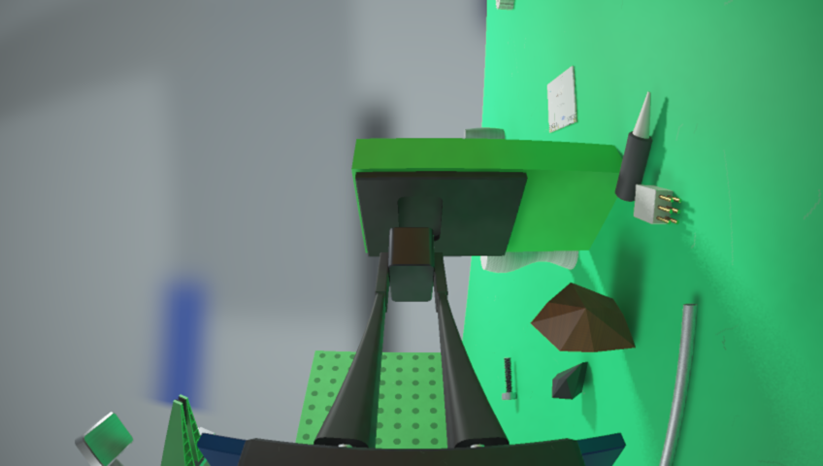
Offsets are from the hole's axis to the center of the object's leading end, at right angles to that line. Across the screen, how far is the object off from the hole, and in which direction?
5 mm to the left

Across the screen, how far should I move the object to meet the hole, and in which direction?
5 mm to the right
